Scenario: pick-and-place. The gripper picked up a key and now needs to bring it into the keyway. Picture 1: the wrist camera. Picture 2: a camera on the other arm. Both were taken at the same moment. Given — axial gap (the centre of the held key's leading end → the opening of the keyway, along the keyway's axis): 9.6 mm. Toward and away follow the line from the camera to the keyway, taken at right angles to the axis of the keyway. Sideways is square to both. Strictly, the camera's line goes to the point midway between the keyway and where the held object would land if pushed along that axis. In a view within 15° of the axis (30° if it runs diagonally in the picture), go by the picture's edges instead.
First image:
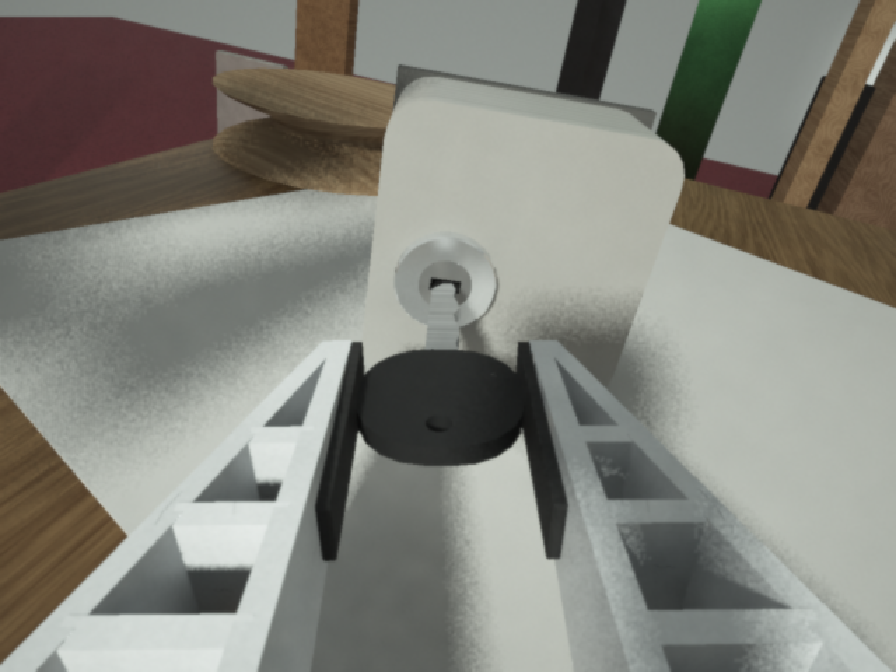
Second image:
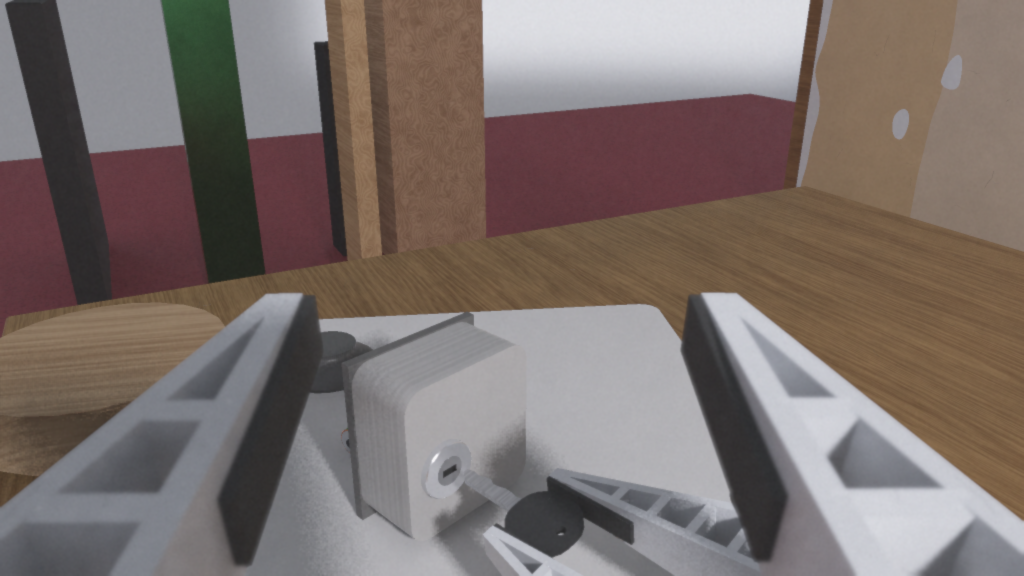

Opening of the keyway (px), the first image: x=445, y=285
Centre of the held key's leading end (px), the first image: x=447, y=289
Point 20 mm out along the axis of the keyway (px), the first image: x=444, y=328
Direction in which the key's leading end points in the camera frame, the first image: [0.03, -0.50, 0.86]
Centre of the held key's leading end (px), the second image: x=466, y=472
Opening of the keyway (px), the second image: x=449, y=470
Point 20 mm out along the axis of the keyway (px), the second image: x=485, y=492
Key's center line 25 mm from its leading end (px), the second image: x=511, y=502
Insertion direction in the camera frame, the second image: [-0.72, -0.27, 0.64]
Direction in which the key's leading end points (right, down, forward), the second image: [-0.70, -0.27, 0.66]
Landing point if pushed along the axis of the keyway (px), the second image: x=449, y=462
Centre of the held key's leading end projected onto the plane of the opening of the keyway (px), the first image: x=447, y=270

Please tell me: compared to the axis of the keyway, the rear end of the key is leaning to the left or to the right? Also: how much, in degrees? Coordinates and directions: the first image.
Left, 1°

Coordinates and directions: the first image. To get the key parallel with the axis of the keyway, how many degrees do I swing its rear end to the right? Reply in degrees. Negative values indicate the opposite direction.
+1

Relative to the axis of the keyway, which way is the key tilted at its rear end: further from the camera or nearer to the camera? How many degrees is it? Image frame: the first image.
0°

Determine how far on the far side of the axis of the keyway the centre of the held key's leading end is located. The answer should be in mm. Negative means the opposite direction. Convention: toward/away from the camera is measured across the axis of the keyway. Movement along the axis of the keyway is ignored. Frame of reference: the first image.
-3.9
